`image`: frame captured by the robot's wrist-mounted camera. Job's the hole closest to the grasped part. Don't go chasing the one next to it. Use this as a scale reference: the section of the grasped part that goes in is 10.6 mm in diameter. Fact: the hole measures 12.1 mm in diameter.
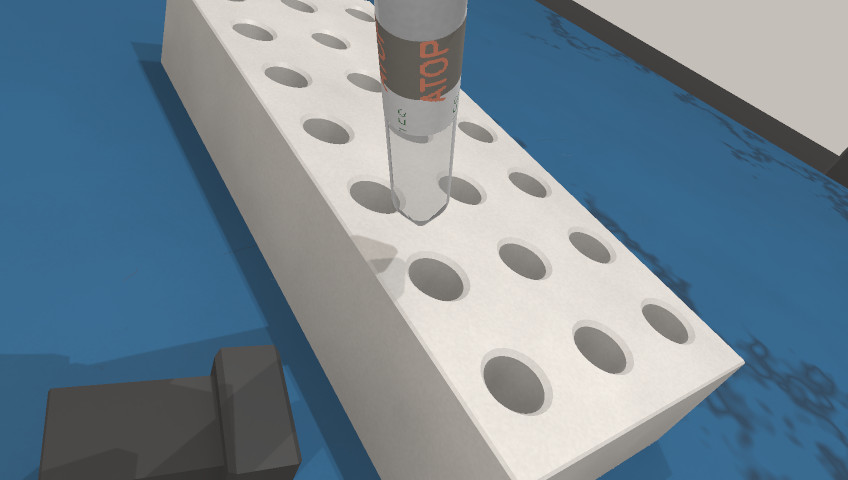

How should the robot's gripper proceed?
Swing the grasped part's tail end 10 degrees right and 30 degrees farther from the camera, pivoting on its tip. Shift the grasped part 8 mm right and 1 mm closer to the camera. Then push it straight in.
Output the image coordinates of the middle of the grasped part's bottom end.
[420, 220]
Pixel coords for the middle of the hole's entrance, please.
[438, 275]
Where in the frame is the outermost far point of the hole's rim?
[445, 259]
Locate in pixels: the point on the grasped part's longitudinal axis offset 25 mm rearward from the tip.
[420, 144]
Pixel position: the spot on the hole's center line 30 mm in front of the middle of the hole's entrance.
[502, 154]
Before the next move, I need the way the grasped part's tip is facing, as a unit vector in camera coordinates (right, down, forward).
[0.00, 0.45, 0.89]
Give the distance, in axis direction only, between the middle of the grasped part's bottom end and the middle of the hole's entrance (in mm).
9
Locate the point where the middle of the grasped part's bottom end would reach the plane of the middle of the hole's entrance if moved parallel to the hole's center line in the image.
[404, 254]
